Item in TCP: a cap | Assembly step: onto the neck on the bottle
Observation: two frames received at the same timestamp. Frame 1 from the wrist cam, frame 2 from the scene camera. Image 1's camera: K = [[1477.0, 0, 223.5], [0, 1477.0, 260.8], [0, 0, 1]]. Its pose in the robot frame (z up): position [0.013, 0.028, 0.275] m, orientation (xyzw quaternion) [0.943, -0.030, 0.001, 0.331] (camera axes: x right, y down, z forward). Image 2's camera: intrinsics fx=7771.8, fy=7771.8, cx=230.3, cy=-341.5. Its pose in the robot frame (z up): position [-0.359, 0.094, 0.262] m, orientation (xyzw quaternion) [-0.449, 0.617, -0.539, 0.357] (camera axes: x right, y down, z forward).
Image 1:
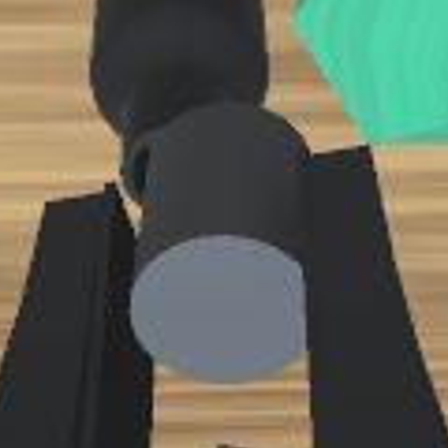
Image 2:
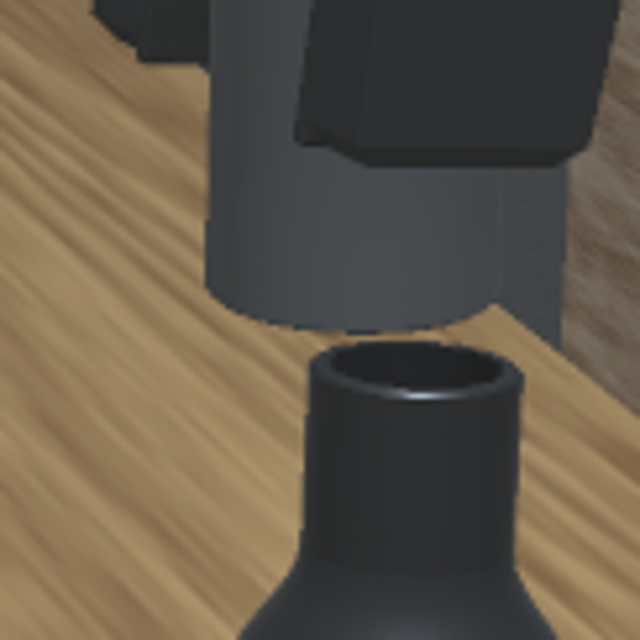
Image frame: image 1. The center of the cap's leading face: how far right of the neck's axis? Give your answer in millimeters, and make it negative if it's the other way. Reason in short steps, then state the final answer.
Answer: Leading end at x=231, y=172, neck at x=179, y=173
Gap along the axis ≈ 2.9 mm
Pushed straight on, it lands at x=230, y=155
Its miss has a component of 51.6 px right
Scale that way ≈ 10.53 px/mm
Offset = 51.6 / 10.53 = 4.9 mm
Final answer: 4.9
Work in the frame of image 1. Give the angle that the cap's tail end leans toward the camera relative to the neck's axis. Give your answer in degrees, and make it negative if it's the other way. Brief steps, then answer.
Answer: If it were straight, the cap would be seen about 35° from end-on
It's seen about 33° from end-on
Its tail end leans 35 - 33 = 2° toward the camera, so its leading end points away from the camera
Final answer: 2
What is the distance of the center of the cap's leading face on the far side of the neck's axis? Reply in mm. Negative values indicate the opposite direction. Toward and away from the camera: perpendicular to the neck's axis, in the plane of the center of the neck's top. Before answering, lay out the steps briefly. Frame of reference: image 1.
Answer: Image 1: leading end at x=231, y=172, neck at x=179, y=173
Image 2: leading end at x=352, y=290, neck at x=416, y=366
Let g be the gap along the axis, d the offset away from image 1's camera, and s the offset to the right in image 1
s ≈ 4.9 mm
In image 1 it looks -0.1 mm out along the axis: 0.58 g + 0.82 d - 0.02 s = -0.1
In image 2 it looks 3.8 mm out along the axis: 0.97 g + 0.08 d + 0.24 s = 3.8
Solving: g = 2.9 mm, d = -2.0 mm
Final answer: -2.0
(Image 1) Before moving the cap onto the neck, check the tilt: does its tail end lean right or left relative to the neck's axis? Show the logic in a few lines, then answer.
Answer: Leading end at x=231, y=172
20 mm back along its center line: x=224, y=305
If it were straight, that would be at x=237, y=312
The difference has a component of 12.5 px left
At about 12.15 px/mm, that's 12.5 / 12.15 = 1.0 mm
Its tail end leans asin(1.0 / 20) = 3° that way, so its leading end points right
Final answer: Left
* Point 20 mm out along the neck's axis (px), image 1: x=178, y=310
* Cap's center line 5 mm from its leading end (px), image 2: x=354, y=199
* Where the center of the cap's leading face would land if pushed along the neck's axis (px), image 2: x=349, y=343
